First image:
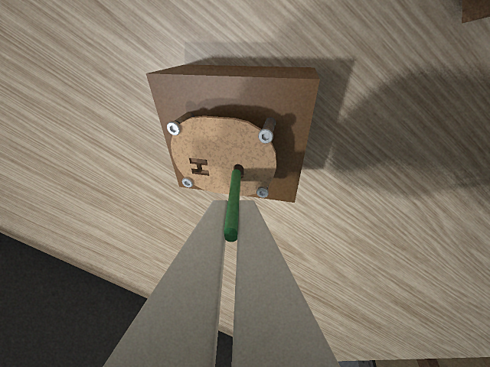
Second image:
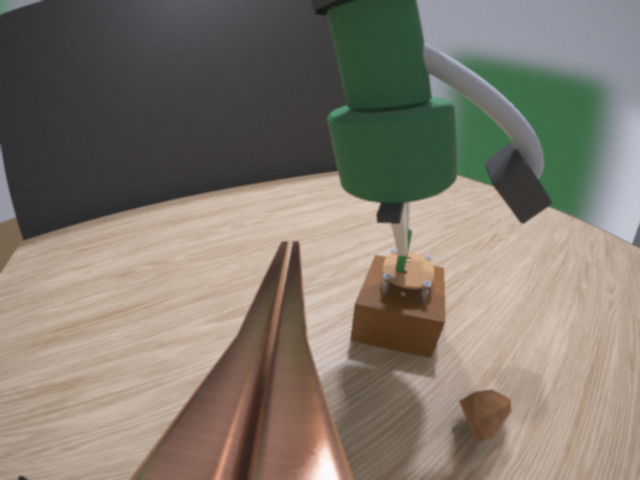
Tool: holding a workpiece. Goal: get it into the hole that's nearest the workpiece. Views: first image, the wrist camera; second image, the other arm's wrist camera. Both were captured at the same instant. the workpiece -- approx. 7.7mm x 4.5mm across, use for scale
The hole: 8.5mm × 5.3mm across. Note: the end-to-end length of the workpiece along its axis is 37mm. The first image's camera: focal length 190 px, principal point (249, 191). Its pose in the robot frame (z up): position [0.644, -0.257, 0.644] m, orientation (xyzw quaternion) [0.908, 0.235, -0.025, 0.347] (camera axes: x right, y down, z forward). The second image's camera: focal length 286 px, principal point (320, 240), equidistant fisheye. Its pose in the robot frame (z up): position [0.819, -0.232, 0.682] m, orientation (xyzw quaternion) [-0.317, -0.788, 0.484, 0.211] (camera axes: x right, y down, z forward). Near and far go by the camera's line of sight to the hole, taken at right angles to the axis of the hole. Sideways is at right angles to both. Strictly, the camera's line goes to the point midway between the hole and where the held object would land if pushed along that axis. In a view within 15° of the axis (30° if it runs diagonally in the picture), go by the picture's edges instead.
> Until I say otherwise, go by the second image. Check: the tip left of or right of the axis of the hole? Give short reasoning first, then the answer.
Tip at (399, 269), hole at (402, 271)
Gap along the axis ≈ 0.6 mm
Pushed straight in, it lands at (399, 270)
Its miss has a component of 2.9 px left
Scale that way ≈ 1.28 px/mm
Offset = 2.9 / 1.28 = 2.3 mm
Answer: left
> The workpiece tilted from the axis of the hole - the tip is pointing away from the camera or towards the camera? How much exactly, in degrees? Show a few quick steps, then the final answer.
If it were straight, the workpiece would be seen about 59° from end-on
It's seen about 47° from end-on
Its back end leans 59 - 47 = 12° towards the camera, so its tip points away from the camera
Answer: away, 12°
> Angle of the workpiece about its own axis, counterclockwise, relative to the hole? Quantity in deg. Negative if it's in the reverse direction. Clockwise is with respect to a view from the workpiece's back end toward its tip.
0
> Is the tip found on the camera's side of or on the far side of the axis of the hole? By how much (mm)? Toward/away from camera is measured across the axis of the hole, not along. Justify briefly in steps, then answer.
The second image: tip at (399, 269), hole at (402, 271)
The first image: tip at (236, 175), hole at (238, 171)
Let g be the gap along the axis, d the offset away from the second image's camera, and s the offset to the right in the second image
s ≈ -2.3 mm
In the second image it looks 1.1 mm out along the axis: 0.86 g + 0.51 d = 1.1
In the first image it looks -0.2 mm across the axis (right is positive): -0.92 d - 0.4 s = -0.2
Solving: g = 0.6 mm, d = 1.2 mm
Answer: far side, 1.2 mm
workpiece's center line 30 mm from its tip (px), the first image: (232, 220)
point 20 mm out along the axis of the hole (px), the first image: (226, 197)
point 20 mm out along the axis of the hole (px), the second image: (406, 248)
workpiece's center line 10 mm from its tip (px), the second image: (401, 259)
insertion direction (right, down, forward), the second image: [-0.03, 0.90, 0.44]
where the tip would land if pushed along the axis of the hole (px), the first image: (236, 175)
